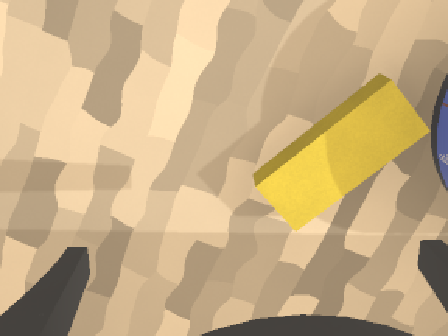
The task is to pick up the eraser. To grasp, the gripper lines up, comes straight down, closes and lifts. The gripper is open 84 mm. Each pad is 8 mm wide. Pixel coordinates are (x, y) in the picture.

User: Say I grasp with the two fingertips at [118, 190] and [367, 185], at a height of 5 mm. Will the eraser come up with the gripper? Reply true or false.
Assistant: false
